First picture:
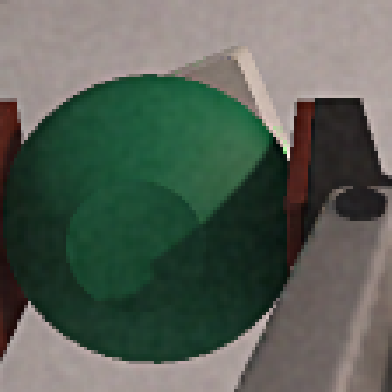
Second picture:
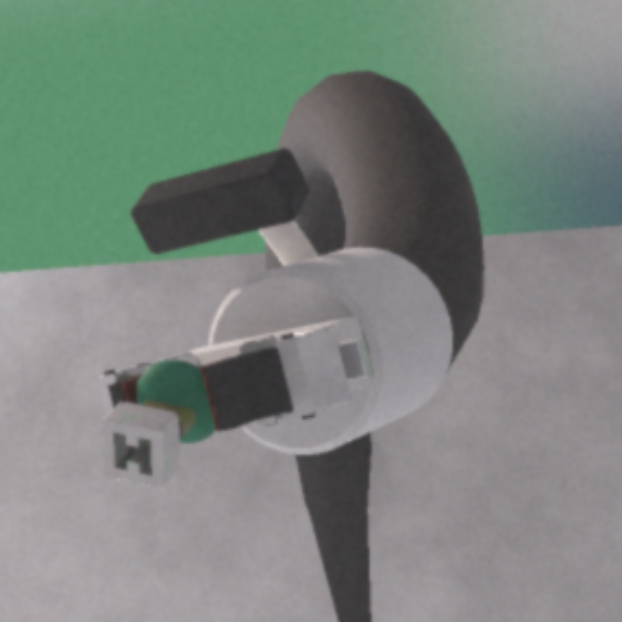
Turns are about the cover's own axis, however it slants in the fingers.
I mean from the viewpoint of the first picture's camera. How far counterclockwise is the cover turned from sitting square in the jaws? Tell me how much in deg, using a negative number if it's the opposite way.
22

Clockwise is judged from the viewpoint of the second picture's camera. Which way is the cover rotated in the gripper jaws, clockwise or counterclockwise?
clockwise
